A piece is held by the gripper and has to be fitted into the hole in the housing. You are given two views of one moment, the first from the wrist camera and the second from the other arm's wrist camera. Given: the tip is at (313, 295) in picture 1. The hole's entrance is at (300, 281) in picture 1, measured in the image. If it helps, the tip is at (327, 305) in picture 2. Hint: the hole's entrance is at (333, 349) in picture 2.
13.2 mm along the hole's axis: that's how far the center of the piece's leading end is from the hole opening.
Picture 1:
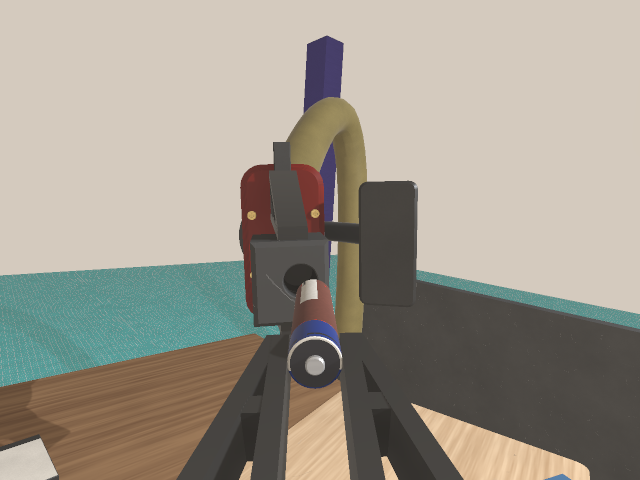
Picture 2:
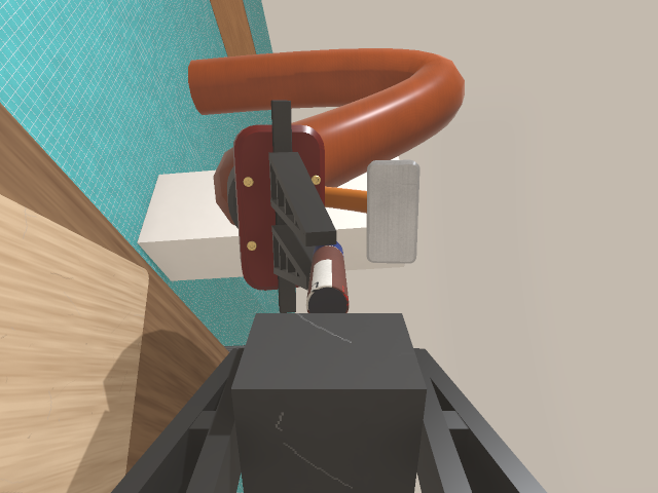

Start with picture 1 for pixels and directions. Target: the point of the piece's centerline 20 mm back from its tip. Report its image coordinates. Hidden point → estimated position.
(314, 318)

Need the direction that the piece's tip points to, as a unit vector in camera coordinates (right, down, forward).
[-0.02, -0.14, 0.99]

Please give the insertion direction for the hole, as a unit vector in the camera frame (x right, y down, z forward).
[-0.13, -0.14, 0.98]

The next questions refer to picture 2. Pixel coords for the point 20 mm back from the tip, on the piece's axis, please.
(328, 276)

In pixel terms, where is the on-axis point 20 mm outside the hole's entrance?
(333, 301)

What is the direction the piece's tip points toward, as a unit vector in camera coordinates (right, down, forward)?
[0.00, 0.27, -0.96]

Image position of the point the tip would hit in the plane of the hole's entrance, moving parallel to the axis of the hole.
(327, 338)

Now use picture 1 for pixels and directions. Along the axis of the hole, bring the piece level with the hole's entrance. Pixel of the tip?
(309, 284)

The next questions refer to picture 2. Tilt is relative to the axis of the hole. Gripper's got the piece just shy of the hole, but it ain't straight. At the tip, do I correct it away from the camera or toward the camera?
Away

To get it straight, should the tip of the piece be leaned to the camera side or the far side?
Lean it 6° to the far side.

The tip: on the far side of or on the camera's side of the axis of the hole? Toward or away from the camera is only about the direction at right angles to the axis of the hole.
camera's side

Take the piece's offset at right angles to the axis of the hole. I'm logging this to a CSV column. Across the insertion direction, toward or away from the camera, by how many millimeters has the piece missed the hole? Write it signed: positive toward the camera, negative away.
3
